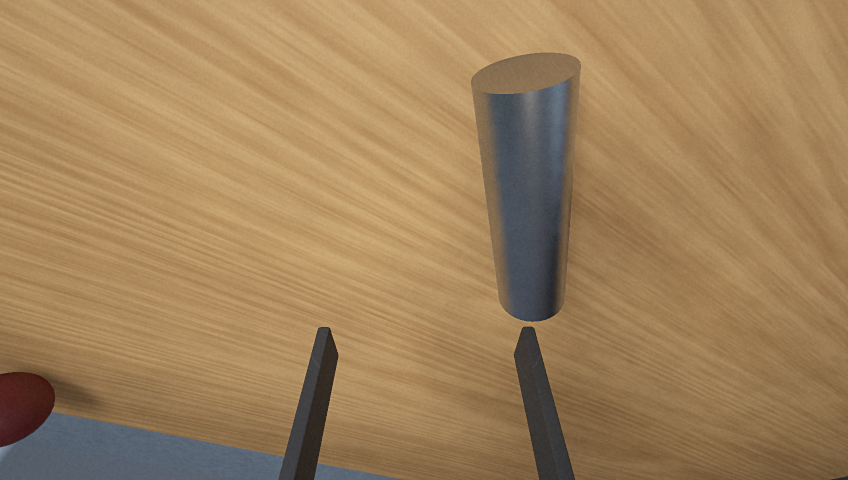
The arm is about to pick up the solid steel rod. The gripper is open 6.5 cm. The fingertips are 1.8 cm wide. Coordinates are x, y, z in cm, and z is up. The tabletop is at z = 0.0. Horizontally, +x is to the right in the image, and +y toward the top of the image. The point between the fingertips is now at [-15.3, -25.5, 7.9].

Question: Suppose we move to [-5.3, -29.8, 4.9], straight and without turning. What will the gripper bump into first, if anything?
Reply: Nothing
